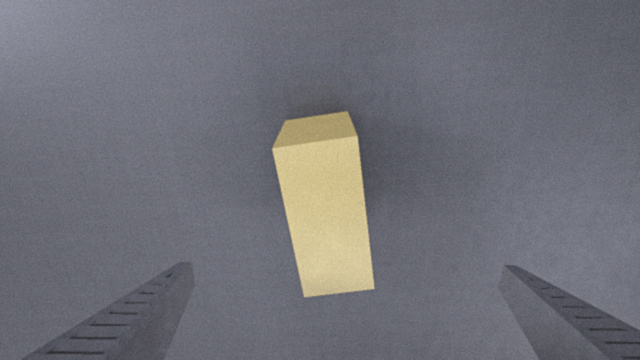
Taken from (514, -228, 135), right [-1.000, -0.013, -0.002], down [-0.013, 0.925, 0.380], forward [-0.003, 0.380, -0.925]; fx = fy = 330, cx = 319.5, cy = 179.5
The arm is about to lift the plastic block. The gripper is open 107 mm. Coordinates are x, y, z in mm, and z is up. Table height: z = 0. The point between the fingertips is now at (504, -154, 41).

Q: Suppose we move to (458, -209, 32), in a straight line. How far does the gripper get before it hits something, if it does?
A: About 48 mm
